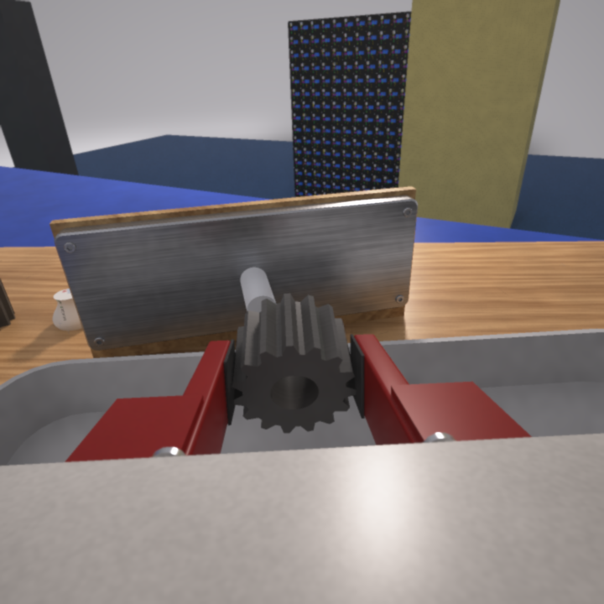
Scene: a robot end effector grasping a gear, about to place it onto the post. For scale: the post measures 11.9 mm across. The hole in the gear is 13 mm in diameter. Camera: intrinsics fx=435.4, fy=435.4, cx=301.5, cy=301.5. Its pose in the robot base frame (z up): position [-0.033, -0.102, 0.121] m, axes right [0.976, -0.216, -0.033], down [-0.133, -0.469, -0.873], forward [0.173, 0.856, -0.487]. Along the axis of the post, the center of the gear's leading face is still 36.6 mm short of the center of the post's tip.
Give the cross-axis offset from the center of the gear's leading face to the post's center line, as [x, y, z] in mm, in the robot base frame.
[-4.8, 0.0, -9.4]
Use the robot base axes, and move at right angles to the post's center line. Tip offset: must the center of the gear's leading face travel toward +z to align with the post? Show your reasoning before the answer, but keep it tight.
Move to the right ≈ -6.6 mm, along [0.98, 0.00, 0.20]
Move further from the camera ≈ 8.3 mm, along [0.20, 0.00, -0.98]
z: -6.6 × 0.2 + 8.3 × -0.98 = -9.5 mm
So: No
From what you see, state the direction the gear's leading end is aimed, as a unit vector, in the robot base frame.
[0.16, 0.98, 0.11]
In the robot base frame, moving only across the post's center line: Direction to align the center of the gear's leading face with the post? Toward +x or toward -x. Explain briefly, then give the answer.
Move to the right ≈ -6.6 mm, along [0.98, 0.00, 0.20]
Move further from the camera ≈ 8.3 mm, along [0.20, 0.00, -0.98]
x: -6.6 × 0.98 + 8.3 × 0.2 = -4.8 mm
So: -x
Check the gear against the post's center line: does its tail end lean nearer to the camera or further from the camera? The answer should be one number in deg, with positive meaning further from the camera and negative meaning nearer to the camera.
4
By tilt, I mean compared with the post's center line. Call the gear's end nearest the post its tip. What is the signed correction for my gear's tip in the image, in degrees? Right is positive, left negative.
-10°
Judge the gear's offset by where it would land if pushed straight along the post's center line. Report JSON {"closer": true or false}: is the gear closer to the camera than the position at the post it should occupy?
{"closer": true}
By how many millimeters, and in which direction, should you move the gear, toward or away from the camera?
8.3 mm away from the camera
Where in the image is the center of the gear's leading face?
[291, 337]
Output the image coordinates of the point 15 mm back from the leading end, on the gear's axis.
[293, 372]
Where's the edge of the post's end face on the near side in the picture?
[257, 296]
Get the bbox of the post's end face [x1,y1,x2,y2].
[247, 295, 277, 322]
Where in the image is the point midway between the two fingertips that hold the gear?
[293, 364]
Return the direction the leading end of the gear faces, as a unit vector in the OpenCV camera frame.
[-0.06, -0.58, 0.81]
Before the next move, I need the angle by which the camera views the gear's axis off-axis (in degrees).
40 deg
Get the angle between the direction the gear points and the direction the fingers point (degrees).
22 deg
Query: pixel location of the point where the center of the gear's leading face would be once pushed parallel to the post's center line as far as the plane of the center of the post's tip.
[272, 286]
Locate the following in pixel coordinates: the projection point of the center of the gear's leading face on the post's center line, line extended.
[277, 364]
